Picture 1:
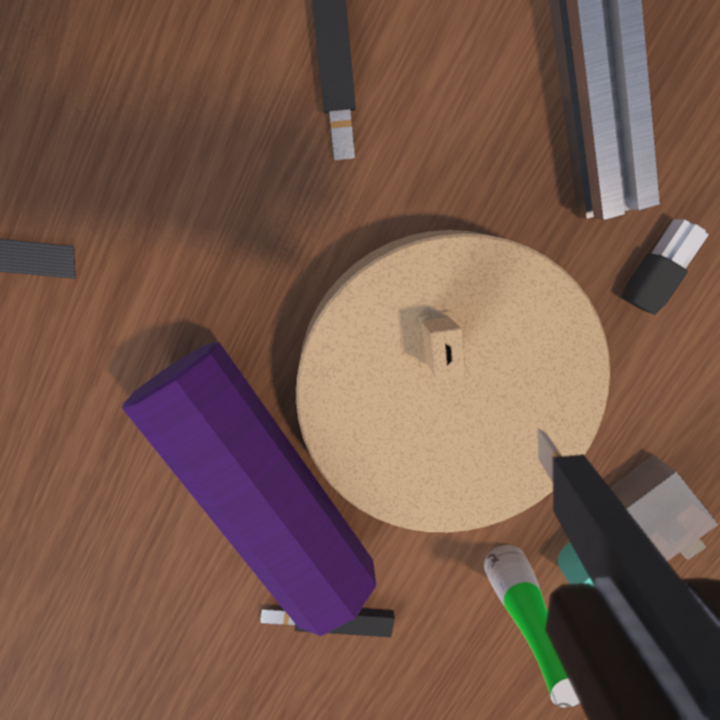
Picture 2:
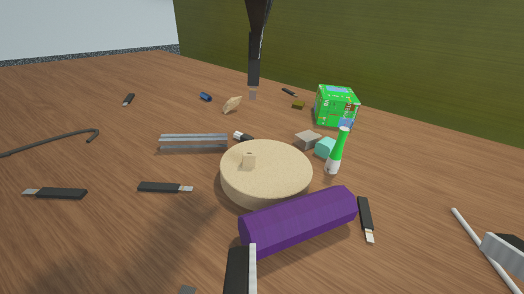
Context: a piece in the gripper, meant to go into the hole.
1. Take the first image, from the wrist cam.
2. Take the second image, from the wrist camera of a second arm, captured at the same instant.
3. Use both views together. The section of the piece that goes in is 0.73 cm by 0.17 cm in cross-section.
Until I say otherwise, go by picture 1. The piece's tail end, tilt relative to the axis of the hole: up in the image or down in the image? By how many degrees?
0.8° down
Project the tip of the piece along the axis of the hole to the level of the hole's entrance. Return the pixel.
(463, 354)
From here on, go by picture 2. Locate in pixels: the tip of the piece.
(252, 99)
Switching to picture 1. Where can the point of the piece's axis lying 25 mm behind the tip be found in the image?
(586, 512)
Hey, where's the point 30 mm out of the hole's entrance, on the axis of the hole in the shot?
(473, 385)
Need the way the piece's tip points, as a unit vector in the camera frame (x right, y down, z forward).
[0.03, -0.30, 0.95]
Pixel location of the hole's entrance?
(448, 354)
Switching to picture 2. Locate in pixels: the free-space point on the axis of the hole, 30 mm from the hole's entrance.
(250, 131)
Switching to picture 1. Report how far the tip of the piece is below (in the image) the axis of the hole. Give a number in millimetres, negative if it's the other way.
0.2
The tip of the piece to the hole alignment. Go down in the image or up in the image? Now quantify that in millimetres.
0.2 mm up
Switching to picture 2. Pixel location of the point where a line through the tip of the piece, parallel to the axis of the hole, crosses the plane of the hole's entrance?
(250, 150)
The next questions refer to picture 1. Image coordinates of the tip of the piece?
(541, 442)
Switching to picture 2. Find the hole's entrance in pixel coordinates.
(249, 153)
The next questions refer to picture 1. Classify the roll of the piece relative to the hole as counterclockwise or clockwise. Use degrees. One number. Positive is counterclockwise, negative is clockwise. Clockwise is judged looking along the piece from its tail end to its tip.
-0.9
